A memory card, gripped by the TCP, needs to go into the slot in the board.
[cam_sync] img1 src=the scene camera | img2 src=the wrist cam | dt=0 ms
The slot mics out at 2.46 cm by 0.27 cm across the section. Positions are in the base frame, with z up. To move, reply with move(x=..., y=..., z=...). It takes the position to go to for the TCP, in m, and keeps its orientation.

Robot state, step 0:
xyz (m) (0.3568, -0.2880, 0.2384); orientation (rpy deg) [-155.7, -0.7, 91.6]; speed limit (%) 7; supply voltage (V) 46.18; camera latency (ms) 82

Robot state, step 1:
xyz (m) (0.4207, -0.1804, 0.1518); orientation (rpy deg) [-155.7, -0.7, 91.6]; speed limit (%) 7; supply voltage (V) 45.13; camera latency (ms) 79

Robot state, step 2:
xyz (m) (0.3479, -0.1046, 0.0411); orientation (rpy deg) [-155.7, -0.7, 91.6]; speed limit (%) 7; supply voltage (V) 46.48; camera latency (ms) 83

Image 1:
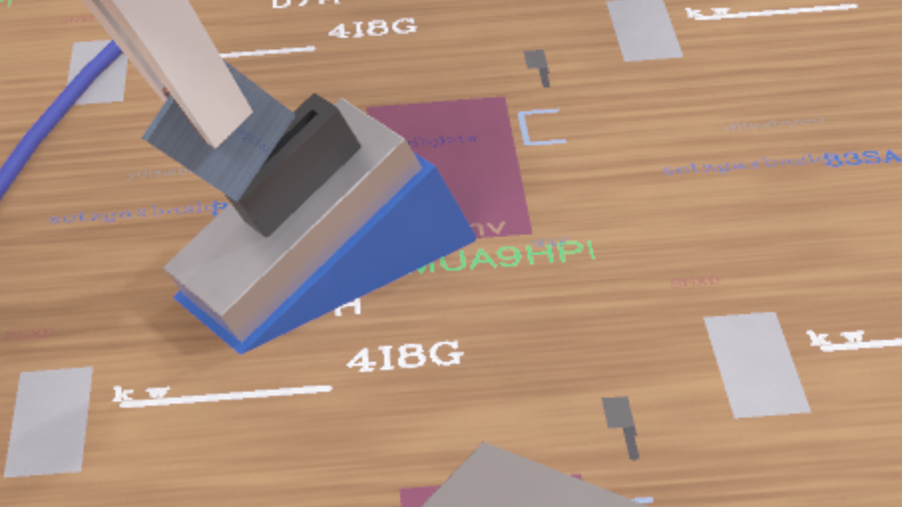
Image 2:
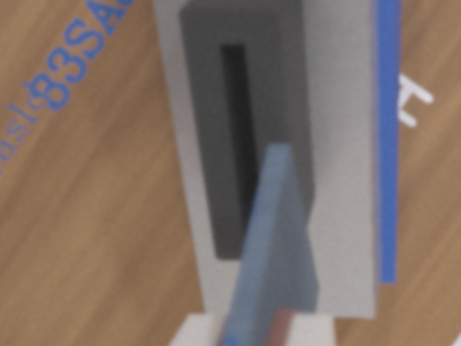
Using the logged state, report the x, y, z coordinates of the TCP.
(0.3479, -0.1046, 0.0411)
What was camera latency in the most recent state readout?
83 ms
